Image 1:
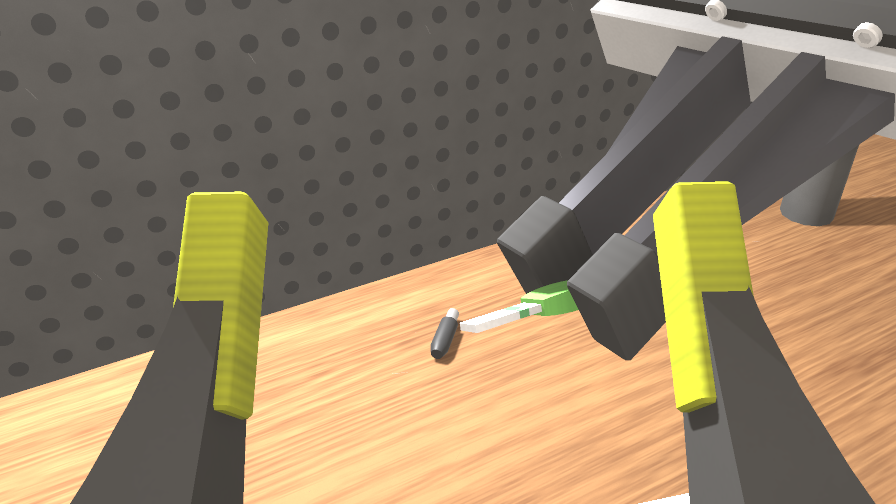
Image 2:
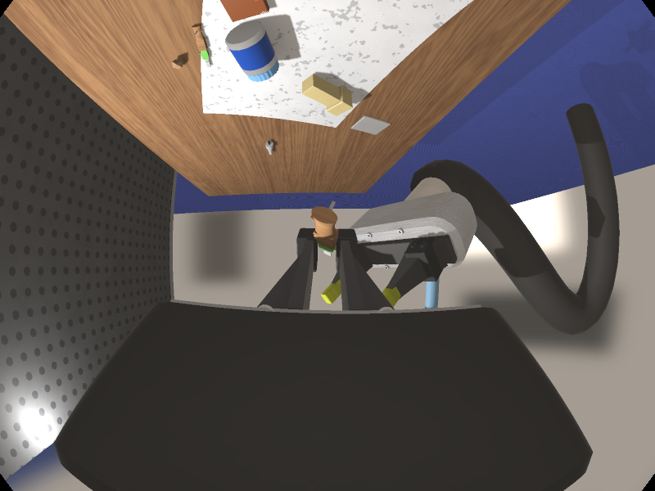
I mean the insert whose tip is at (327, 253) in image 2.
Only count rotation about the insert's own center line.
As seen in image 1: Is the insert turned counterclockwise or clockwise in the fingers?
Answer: counterclockwise
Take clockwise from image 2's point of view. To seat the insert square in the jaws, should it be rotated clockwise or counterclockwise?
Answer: counterclockwise
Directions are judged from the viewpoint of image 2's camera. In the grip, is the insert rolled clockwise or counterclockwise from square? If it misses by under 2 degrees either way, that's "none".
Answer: clockwise
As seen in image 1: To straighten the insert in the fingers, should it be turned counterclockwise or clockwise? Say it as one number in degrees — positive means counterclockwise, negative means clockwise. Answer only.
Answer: -23.3
